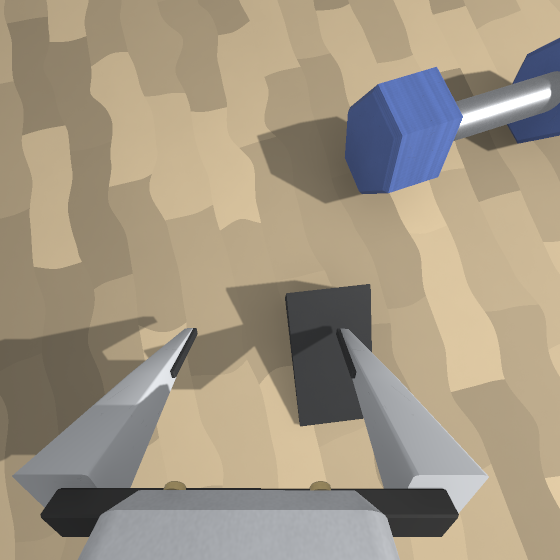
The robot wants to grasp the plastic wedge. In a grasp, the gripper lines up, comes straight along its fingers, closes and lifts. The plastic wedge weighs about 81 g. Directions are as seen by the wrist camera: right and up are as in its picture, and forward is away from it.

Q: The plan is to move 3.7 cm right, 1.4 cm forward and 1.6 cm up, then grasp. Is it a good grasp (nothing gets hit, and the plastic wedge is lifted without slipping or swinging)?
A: Yes

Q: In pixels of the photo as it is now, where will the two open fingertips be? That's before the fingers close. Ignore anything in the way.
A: [261, 301] and [386, 301]

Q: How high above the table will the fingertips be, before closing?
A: 2.1 cm
